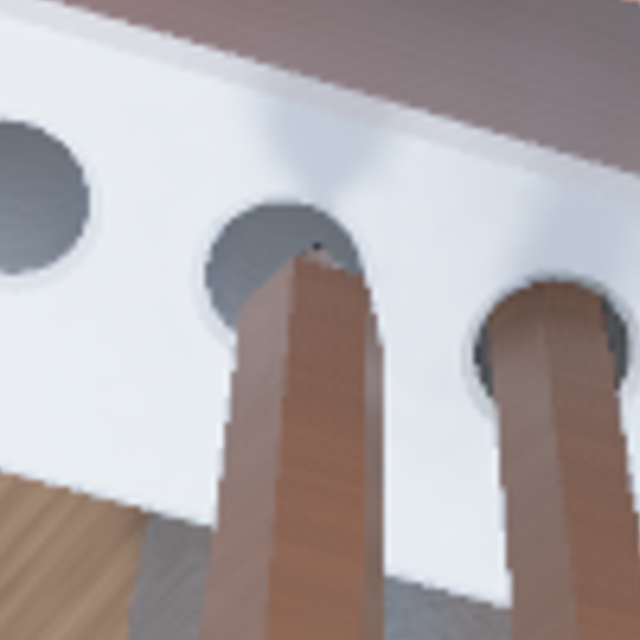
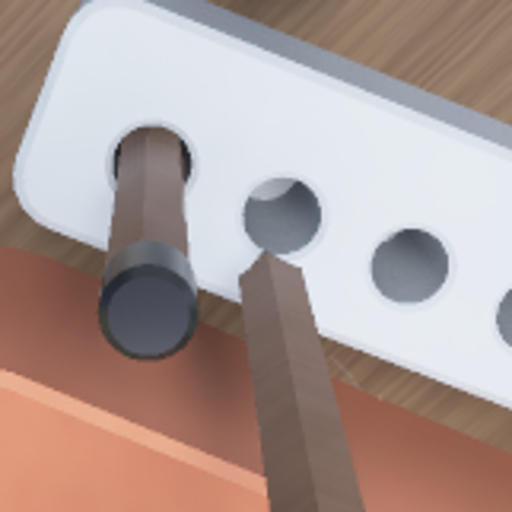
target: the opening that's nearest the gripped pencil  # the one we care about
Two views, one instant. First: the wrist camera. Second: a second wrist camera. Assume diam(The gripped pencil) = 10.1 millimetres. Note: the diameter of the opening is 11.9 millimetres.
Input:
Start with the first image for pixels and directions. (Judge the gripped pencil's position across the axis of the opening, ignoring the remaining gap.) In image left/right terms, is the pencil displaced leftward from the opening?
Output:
No
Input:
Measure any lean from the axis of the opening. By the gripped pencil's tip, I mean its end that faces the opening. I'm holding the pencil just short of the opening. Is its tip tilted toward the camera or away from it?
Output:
Away from the camera.
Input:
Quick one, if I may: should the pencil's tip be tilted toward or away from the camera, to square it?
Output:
Toward
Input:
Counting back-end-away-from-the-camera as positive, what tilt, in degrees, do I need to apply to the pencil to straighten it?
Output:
3 degrees
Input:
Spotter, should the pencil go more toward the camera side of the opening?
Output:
No
